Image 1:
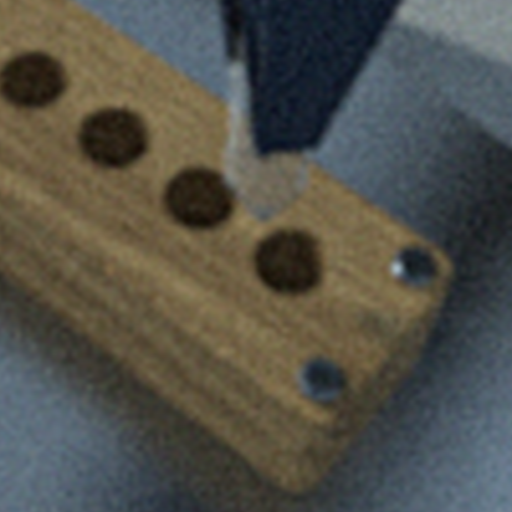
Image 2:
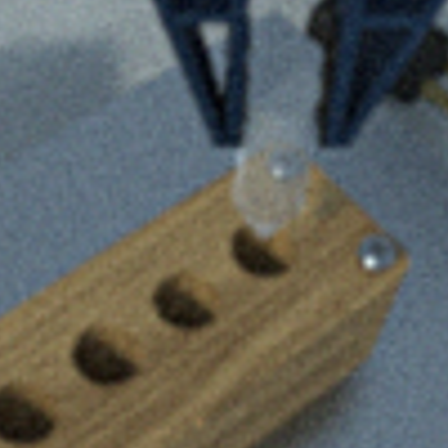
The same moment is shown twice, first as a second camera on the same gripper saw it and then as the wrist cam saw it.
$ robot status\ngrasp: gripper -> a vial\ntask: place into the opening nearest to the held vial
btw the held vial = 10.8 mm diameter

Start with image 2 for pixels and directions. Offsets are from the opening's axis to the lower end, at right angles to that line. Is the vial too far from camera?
No
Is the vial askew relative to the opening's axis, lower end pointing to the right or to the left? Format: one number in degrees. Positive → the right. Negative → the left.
+3
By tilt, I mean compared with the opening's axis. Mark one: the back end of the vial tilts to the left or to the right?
left
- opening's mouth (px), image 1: [290, 261]
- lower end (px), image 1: [262, 213]
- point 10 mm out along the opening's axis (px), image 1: [297, 228]
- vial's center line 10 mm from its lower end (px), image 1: [266, 173]
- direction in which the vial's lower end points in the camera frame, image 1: [0.00, 0.46, 0.89]
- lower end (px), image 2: [264, 230]
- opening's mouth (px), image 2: [263, 249]
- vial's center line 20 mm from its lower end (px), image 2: [274, 156]
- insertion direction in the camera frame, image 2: [-0.08, 0.48, 0.87]
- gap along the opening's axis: 12.8 mm
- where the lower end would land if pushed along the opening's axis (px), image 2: [253, 273]
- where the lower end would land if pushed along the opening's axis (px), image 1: [255, 256]
